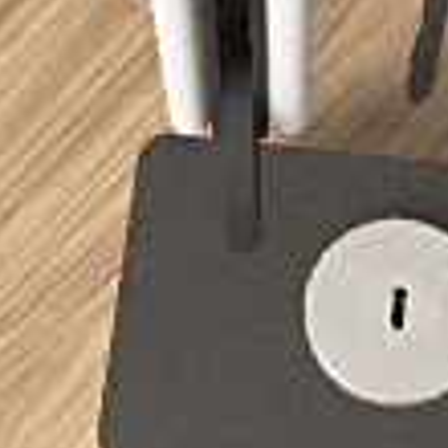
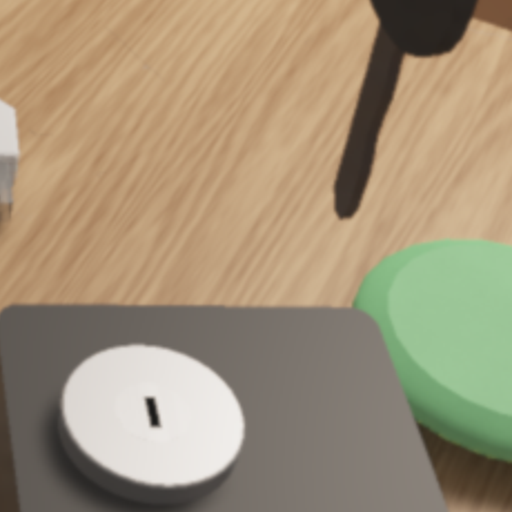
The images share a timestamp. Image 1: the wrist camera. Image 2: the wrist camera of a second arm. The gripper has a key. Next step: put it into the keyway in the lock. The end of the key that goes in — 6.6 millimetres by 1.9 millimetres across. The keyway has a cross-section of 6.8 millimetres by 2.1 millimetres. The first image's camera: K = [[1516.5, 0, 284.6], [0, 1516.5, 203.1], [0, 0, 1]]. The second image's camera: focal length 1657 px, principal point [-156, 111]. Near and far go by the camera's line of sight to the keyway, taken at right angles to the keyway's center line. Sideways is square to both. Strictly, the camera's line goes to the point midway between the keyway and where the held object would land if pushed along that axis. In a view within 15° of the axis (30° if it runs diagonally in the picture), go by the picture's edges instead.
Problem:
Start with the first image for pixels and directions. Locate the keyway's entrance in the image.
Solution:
[398, 308]
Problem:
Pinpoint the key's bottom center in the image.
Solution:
[255, 224]
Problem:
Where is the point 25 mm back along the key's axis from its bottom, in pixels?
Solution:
[249, 172]
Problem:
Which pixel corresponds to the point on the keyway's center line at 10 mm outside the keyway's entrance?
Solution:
[402, 294]
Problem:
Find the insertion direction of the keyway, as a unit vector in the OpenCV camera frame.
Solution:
[0.01, 0.28, 0.96]
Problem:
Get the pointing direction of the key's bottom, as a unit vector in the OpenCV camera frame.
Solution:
[0.01, 0.25, 0.97]
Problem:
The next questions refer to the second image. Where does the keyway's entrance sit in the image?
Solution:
[152, 412]
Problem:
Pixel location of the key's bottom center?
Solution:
[342, 215]
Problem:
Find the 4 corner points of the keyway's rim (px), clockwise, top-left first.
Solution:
[143, 396], [155, 396], [162, 428], [149, 428]
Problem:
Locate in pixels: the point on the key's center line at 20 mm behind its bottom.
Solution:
[373, 110]
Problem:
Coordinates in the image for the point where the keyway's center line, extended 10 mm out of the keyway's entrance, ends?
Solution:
[162, 371]
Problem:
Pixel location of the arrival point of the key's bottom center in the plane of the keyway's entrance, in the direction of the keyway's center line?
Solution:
[281, 410]
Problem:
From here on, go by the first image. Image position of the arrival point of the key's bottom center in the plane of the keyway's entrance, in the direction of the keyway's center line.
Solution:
[264, 296]
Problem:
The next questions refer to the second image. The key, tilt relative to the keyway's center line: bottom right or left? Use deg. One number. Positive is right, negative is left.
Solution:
+1
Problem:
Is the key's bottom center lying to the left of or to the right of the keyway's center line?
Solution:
Right
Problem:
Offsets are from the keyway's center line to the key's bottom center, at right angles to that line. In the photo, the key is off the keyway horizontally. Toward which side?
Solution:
The right side
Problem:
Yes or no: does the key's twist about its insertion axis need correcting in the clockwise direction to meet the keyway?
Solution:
Yes
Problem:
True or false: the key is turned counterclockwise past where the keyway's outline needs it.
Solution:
True
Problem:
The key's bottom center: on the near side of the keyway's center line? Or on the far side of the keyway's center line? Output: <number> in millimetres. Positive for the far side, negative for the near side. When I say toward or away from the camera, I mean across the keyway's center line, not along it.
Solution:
+8.8
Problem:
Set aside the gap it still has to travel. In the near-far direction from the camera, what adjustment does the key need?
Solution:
Move it nearer the camera.
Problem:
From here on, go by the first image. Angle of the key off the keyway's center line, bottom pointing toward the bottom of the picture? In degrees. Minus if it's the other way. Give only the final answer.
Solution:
-1
